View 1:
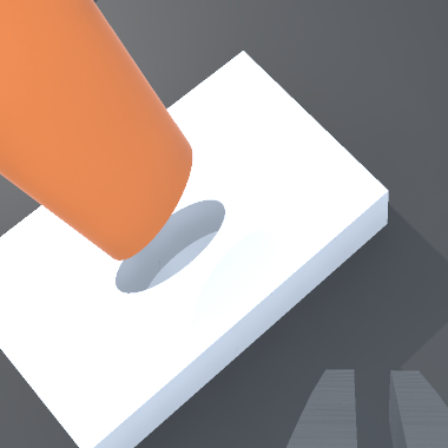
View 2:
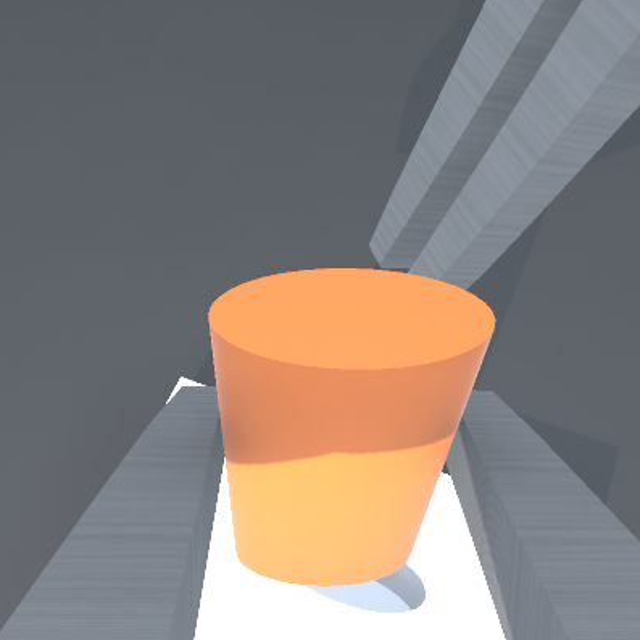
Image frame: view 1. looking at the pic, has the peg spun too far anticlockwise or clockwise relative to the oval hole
anticlockwise
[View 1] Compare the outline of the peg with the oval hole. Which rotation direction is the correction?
Clockwise
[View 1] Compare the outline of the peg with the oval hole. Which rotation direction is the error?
Counterclockwise
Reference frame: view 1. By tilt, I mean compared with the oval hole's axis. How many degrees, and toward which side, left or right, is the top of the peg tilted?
4 degrees, left
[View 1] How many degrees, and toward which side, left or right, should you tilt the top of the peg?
4 degrees, right
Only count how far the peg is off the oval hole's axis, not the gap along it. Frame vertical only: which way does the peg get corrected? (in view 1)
Toward the bottom
